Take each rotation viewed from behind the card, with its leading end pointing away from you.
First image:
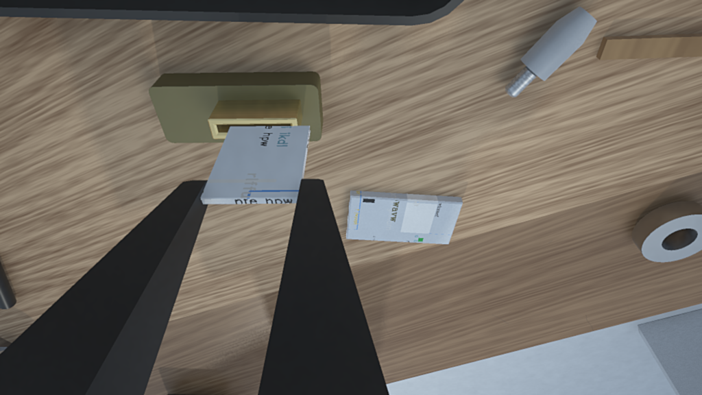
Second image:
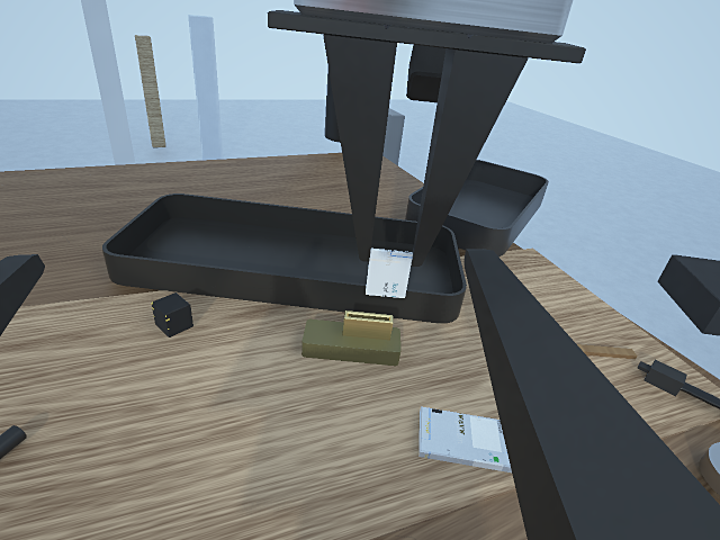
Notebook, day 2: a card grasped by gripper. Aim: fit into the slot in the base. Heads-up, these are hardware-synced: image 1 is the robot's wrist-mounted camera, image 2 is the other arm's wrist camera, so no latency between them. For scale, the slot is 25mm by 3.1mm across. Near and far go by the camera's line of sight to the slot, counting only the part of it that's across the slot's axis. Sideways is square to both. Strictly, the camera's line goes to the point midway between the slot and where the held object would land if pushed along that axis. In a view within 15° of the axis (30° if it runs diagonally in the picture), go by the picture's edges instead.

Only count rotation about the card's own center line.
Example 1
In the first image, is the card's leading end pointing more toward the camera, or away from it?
Away
